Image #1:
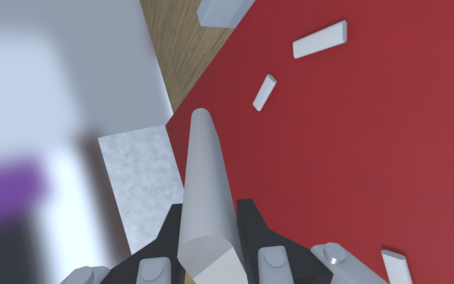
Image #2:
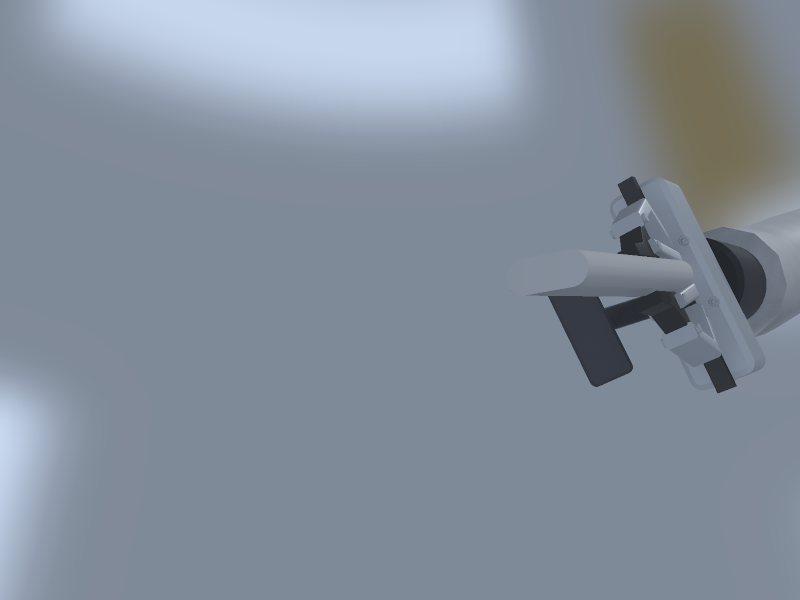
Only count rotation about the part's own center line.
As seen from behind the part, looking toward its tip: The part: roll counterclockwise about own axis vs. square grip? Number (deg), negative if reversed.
+16.9

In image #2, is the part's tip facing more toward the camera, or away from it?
toward

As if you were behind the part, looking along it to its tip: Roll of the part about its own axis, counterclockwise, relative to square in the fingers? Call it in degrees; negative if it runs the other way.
+16.9

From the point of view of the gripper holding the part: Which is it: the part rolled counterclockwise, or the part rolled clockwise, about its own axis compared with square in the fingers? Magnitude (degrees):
counterclockwise, 16.9 degrees
